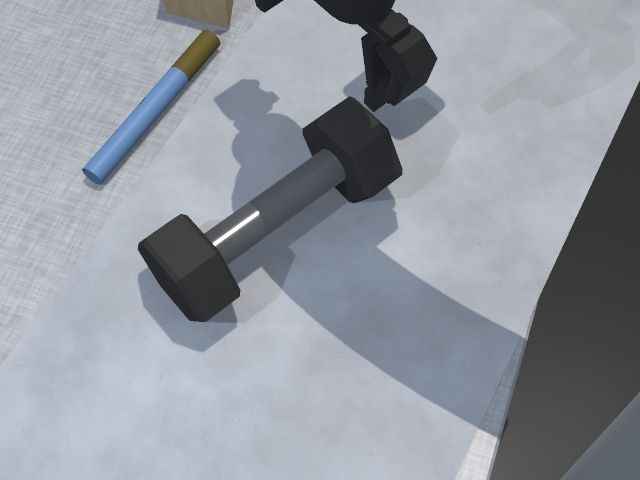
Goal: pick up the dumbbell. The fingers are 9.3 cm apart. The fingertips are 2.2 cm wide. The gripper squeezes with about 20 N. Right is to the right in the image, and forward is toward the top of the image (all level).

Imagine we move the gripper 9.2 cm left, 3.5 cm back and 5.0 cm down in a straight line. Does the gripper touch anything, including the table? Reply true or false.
false
